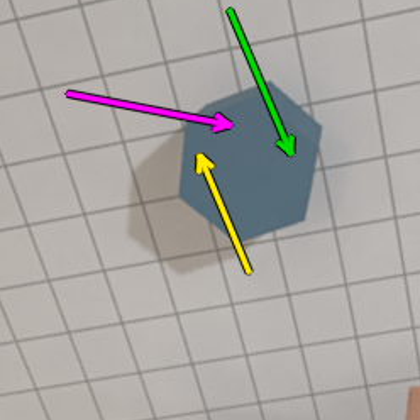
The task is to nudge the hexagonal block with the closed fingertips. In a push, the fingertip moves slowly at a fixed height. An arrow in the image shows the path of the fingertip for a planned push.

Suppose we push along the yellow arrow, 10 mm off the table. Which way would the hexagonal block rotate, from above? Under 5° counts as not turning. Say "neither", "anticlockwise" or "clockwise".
clockwise
